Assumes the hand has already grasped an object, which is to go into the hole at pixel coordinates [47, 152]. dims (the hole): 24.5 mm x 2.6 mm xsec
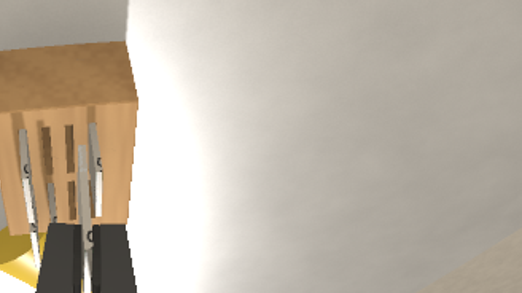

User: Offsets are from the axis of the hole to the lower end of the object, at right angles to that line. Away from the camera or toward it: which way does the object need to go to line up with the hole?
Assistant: away
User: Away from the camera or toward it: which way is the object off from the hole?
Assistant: toward
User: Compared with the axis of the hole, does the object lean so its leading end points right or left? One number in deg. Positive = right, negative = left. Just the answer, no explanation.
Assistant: +3
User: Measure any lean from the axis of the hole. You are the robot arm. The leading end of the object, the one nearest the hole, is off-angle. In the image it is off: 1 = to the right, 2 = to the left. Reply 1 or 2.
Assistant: 1
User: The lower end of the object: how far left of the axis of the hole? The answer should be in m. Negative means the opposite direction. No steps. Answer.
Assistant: -0.0094
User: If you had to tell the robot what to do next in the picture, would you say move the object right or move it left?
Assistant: I'd say move it left.
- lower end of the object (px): (81, 172)
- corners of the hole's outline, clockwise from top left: (41, 127), (49, 126), (53, 174), (45, 175)
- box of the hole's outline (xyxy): [41, 126, 53, 175]
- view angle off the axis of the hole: 50 deg
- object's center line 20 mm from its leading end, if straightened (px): (88, 232)
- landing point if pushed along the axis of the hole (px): (73, 109)
